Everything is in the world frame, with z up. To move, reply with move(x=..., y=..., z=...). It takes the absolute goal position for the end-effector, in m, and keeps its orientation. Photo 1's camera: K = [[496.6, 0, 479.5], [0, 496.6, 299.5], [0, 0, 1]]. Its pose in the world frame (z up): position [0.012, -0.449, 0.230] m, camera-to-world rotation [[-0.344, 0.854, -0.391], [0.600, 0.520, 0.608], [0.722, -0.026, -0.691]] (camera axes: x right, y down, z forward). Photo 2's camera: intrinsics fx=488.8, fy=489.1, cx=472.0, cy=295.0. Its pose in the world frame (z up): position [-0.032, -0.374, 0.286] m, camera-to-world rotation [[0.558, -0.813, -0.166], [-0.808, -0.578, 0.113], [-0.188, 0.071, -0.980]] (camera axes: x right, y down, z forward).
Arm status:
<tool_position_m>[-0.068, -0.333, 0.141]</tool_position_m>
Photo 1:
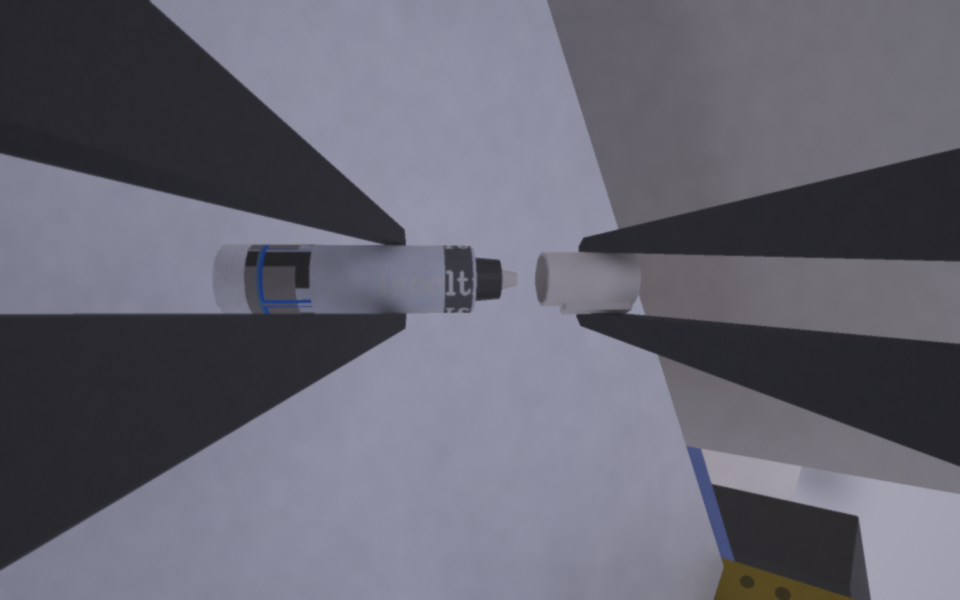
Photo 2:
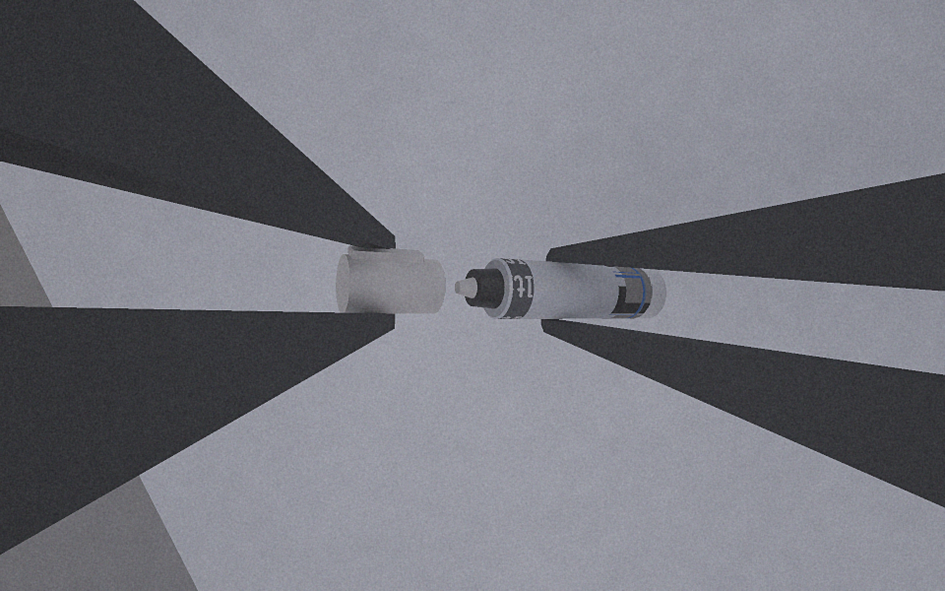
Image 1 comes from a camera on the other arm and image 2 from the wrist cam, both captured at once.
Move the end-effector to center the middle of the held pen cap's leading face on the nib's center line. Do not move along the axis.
move(x=-0.068, y=-0.333, z=0.141)
